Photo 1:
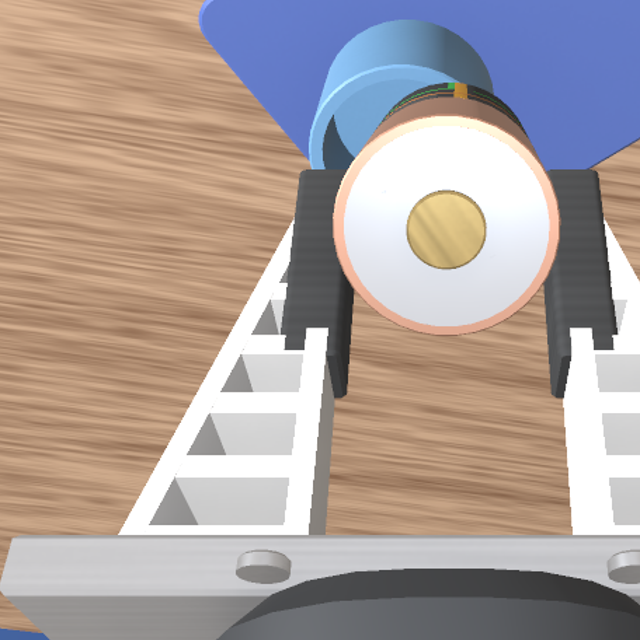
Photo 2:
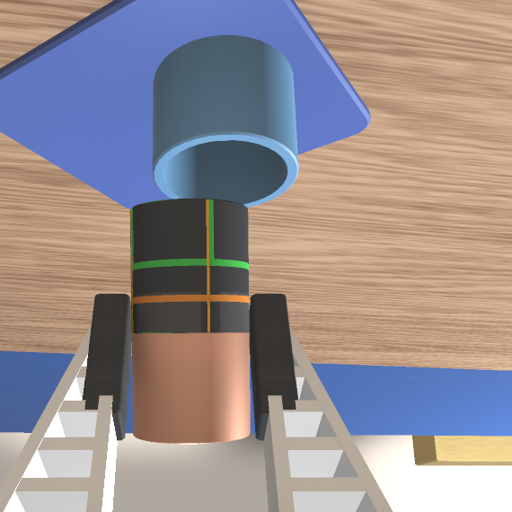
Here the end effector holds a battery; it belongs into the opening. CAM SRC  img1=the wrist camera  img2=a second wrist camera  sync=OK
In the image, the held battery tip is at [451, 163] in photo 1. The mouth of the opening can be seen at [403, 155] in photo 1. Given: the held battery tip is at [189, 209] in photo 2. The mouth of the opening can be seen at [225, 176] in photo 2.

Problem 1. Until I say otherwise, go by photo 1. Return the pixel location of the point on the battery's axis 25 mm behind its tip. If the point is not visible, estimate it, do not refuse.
[449, 190]

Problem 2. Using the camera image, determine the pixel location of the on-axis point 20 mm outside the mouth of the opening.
[397, 212]

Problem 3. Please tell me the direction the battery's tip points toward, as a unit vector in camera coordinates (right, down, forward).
[0.01, -0.23, 0.97]

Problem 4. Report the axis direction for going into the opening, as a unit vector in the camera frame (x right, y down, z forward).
[0.01, -0.51, 0.86]

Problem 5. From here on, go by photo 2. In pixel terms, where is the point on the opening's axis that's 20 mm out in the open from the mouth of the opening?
[227, 260]

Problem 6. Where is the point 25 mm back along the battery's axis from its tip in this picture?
[190, 322]

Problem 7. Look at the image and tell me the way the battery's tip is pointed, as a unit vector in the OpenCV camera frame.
[-0.01, -1.00, -0.02]

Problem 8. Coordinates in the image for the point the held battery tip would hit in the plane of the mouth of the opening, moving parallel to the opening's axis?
[188, 181]

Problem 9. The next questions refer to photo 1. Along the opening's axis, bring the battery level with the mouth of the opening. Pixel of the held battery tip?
[451, 145]

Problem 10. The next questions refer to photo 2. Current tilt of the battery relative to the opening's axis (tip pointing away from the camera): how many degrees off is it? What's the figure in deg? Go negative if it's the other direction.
-17

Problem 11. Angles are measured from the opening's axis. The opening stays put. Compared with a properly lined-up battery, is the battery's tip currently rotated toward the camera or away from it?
The tip is rotated 17° toward the camera.

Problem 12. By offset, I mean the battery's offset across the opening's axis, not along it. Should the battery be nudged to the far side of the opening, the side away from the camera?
No

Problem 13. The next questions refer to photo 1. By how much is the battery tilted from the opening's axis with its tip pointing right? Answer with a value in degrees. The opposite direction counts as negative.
+1
